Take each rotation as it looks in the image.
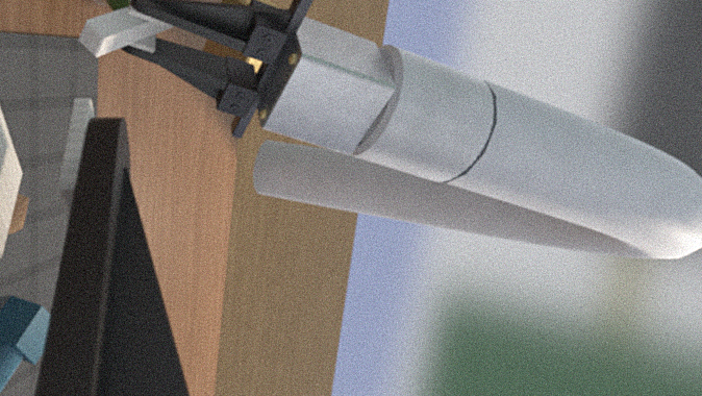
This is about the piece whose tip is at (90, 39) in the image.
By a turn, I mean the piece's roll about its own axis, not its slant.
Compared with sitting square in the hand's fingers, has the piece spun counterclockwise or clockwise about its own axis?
clockwise
